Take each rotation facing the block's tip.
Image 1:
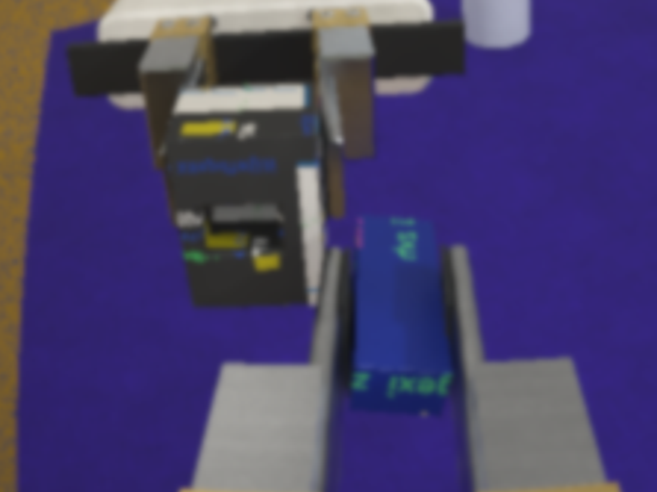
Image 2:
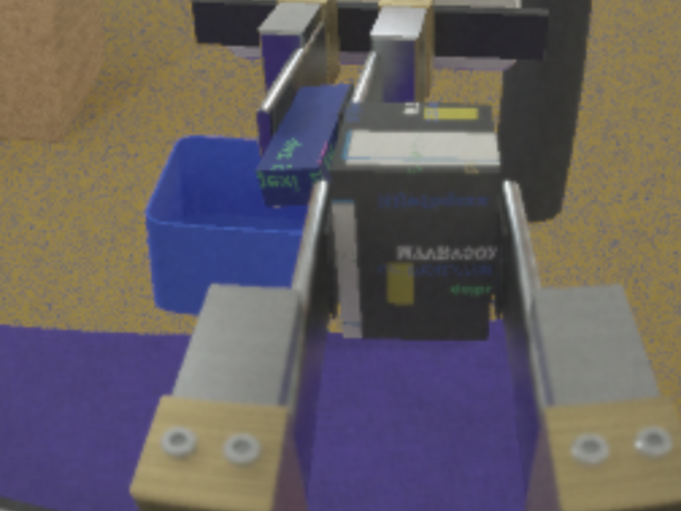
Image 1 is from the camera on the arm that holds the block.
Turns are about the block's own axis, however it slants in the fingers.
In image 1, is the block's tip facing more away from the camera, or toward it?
away
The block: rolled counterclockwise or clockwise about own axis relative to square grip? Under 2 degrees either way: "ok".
counterclockwise
